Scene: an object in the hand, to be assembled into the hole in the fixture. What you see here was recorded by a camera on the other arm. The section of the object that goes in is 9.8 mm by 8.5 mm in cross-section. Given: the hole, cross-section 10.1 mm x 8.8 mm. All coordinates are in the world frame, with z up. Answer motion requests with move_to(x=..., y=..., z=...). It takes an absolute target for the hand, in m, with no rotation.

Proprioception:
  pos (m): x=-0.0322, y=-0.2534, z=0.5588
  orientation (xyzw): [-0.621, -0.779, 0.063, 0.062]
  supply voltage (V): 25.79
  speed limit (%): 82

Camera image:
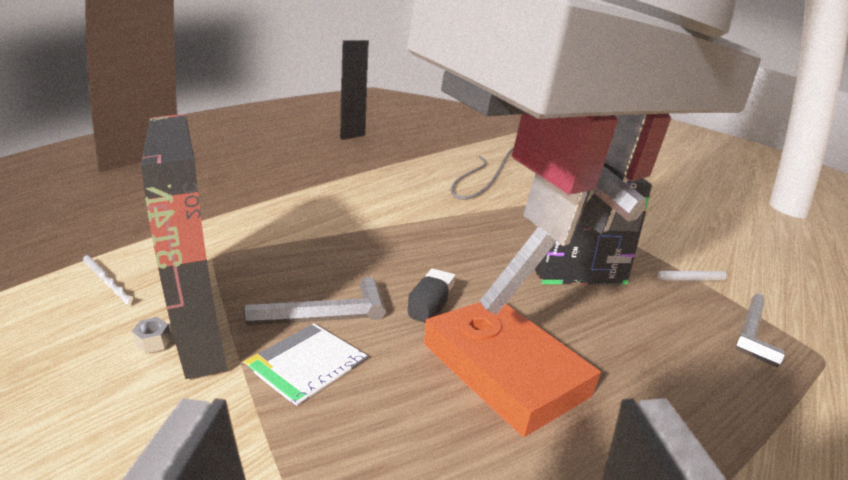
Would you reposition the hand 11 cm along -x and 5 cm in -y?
move_to(x=-0.1422, y=-0.3034, z=0.5588)

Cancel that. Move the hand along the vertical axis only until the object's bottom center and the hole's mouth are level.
move_to(x=-0.0322, y=-0.2534, z=0.5385)
